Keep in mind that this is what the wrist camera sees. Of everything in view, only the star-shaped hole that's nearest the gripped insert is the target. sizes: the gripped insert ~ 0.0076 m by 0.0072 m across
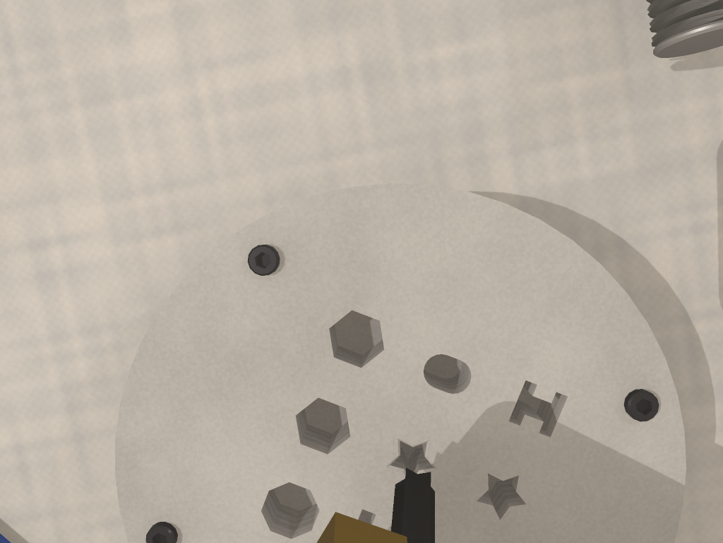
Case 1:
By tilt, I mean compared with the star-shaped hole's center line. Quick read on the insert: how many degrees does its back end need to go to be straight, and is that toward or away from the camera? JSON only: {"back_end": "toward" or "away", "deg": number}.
{"back_end": "toward", "deg": 17}

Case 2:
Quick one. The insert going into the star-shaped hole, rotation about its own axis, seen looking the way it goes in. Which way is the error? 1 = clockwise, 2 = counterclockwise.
1

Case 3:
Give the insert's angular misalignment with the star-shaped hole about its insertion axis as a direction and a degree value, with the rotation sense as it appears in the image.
clockwise 5 deg

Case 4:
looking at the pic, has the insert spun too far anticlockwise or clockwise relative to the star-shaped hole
clockwise

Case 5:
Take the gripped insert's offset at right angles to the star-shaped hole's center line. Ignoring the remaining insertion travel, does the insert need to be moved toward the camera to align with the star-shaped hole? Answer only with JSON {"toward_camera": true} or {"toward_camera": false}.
{"toward_camera": true}

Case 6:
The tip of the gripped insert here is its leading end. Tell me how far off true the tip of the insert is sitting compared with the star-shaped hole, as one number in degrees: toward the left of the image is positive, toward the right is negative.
-8°
